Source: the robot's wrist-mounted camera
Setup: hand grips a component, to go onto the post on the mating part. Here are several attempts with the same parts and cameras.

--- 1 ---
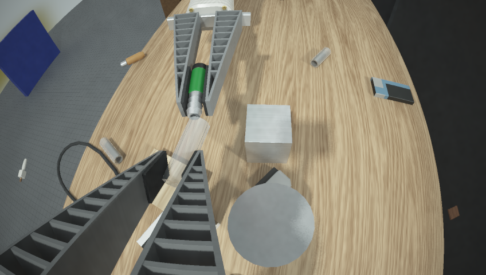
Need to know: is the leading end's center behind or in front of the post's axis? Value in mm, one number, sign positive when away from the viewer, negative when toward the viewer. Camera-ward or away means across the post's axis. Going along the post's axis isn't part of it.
4
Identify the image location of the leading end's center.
(199, 123)
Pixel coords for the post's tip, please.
(193, 116)
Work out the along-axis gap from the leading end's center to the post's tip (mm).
2 mm

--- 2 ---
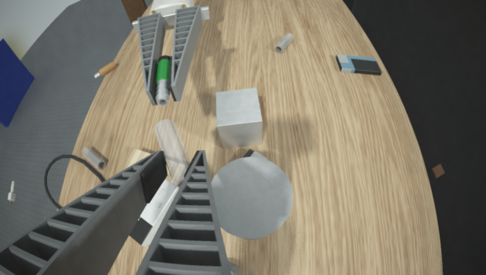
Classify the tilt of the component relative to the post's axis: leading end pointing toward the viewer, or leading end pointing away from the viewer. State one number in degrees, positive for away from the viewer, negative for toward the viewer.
7
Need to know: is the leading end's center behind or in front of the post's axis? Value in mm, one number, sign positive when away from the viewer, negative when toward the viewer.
5
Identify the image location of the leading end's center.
(164, 126)
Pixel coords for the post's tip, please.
(162, 102)
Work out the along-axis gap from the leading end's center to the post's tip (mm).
17 mm

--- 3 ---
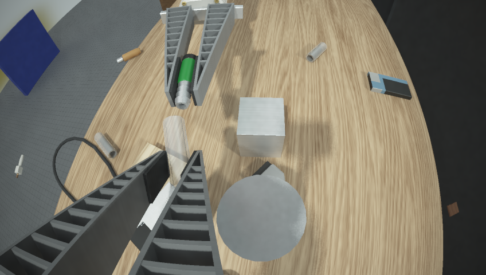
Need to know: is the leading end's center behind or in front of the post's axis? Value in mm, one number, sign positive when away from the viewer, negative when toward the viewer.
10
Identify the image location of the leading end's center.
(173, 121)
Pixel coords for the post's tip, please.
(181, 105)
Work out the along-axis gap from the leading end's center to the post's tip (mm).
7 mm
